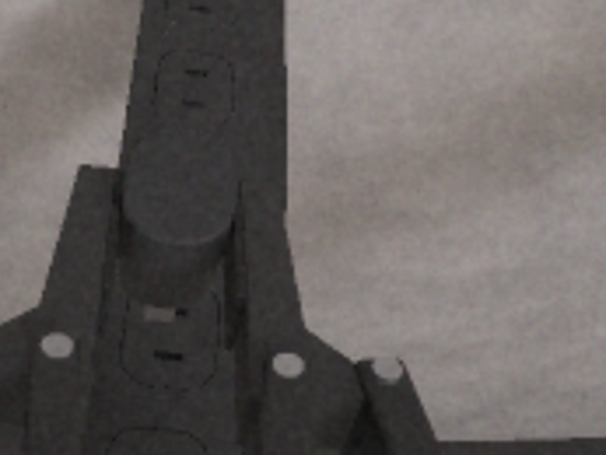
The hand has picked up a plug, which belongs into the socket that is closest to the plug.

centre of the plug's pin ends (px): (160, 292)
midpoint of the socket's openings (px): (171, 332)
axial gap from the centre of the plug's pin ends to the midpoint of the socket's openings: 29.8 mm
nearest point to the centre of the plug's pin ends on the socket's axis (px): (182, 281)
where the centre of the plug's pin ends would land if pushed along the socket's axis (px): (151, 342)
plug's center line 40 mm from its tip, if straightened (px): (176, 198)
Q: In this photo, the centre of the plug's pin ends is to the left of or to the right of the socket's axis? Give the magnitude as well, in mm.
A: left, 4.3 mm
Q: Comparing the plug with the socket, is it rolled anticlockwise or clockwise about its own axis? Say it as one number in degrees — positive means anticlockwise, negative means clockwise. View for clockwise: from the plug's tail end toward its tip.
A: +2
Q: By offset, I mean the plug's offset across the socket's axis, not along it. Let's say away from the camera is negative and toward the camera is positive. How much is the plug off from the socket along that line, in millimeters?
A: +3.7 mm
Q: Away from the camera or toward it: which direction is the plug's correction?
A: Away from the camera.
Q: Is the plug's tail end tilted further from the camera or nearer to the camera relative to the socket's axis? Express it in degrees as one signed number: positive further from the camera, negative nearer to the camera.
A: -1
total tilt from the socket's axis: 1°
